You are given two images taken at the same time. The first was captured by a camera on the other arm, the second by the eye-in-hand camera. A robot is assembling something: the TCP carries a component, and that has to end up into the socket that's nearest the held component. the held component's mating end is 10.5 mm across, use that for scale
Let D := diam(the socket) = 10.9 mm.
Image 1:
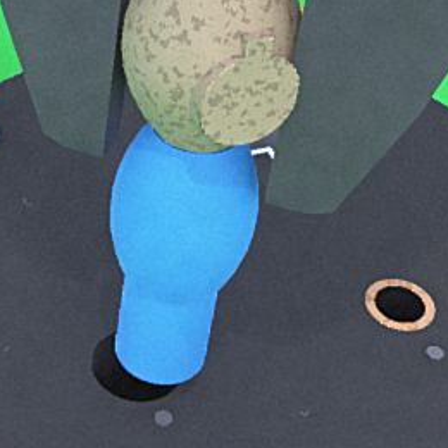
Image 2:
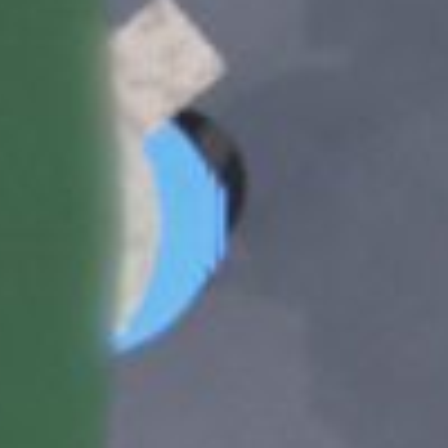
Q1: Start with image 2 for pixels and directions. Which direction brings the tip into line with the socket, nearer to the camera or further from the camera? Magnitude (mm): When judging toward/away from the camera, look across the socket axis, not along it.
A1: Nearer, 0.2 mm
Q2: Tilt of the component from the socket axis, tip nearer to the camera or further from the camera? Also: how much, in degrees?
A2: Further, 7°
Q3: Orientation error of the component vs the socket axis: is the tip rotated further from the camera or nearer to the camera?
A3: Further
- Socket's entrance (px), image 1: (136, 365)
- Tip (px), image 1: (159, 353)
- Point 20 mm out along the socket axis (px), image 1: (154, 250)
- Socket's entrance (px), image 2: (170, 184)
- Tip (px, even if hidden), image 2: (154, 221)
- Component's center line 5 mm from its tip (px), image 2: (139, 221)
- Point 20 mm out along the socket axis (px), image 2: (69, 187)
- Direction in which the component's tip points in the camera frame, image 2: [0.12, 0.00, 0.99]
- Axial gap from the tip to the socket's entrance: 3.5 mm
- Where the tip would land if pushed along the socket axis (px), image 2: (170, 220)
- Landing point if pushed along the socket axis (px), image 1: (156, 372)
